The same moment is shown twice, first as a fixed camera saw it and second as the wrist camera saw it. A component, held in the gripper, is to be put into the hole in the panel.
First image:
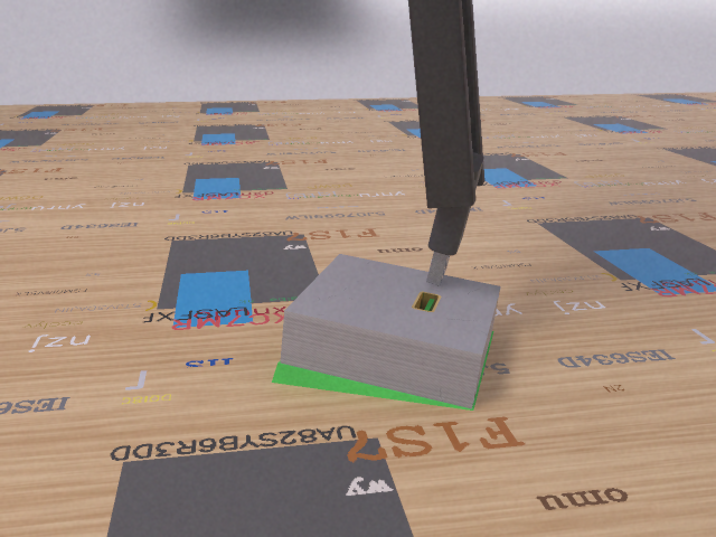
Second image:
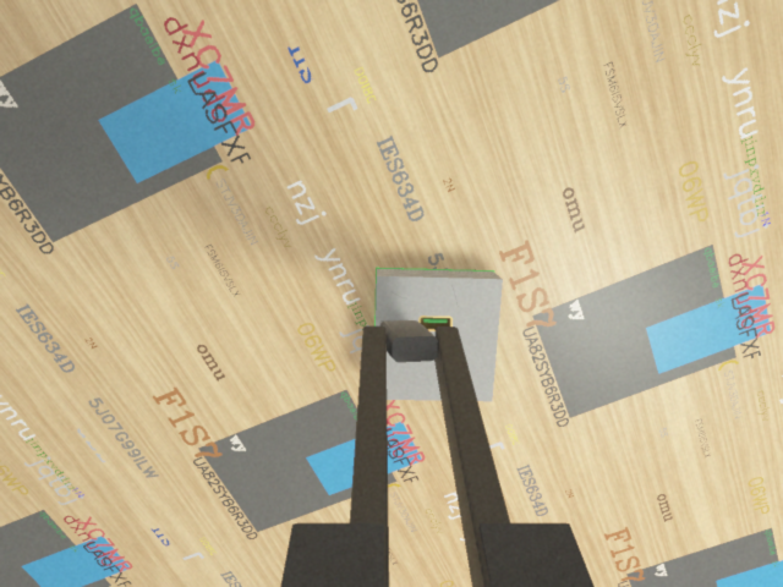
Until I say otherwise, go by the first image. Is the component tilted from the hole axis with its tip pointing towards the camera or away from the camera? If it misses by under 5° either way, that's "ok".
Away
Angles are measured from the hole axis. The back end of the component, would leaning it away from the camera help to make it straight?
Yes
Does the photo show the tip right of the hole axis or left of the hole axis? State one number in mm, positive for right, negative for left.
+1.6
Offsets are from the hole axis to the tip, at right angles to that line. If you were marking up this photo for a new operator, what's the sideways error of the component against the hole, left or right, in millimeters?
Right, 1.6 mm
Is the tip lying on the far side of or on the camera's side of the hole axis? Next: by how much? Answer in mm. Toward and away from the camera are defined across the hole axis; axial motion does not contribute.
Far side, 17.2 mm
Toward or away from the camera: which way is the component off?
Away from the camera
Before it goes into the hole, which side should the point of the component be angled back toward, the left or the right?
It should be angled back toward the right.
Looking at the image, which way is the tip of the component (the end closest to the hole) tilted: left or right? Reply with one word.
left
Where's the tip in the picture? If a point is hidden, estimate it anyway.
(436, 275)
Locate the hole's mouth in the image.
(426, 301)
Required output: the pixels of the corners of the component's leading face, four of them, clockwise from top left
(433, 264), (446, 268), (439, 286), (425, 282)
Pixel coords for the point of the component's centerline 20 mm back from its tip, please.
(451, 219)
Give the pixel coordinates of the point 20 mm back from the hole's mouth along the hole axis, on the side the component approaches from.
(436, 237)
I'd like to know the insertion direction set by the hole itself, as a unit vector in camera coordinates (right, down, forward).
[-0.11, 0.93, 0.36]
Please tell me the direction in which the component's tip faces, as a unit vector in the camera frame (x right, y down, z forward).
[-0.17, 0.84, 0.51]
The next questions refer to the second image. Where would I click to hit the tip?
(394, 325)
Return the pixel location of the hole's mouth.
(435, 323)
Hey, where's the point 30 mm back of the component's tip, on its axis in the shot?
(409, 342)
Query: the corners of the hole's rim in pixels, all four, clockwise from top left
(420, 317), (451, 318), (450, 330), (419, 329)
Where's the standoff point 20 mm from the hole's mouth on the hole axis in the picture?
(441, 339)
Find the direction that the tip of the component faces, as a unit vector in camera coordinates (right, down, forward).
[-0.17, -0.13, 0.98]
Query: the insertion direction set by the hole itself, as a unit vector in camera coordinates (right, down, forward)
[-0.02, -0.23, 0.97]
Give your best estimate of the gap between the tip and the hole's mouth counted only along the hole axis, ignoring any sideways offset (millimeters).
2.1 mm
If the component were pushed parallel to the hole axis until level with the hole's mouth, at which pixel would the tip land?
(394, 323)
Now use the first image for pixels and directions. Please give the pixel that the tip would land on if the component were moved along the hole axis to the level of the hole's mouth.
(435, 281)
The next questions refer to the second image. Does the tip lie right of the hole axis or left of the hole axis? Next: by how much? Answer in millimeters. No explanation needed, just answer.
Left, 16.8 mm
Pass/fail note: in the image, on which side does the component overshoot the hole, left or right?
Left
